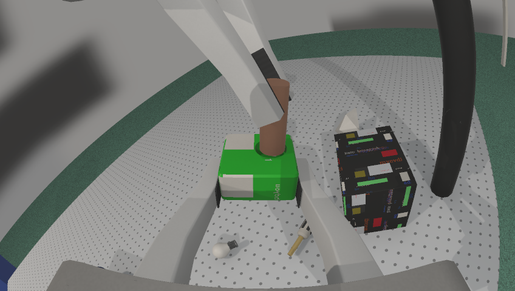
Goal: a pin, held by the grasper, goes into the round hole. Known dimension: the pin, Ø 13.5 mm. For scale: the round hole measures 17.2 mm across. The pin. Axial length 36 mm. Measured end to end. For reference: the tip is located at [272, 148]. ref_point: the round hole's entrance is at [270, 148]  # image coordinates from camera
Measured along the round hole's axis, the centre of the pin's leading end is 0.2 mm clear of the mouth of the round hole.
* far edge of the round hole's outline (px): [271, 139]
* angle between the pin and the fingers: 31°
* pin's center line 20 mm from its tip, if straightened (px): [273, 114]
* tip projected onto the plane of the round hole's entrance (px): [272, 148]

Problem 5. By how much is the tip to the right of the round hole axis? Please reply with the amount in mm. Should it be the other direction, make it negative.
+0.7

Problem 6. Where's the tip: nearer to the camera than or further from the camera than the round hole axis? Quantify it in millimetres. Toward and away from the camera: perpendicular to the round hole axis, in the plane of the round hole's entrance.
nearer, 0.3 mm
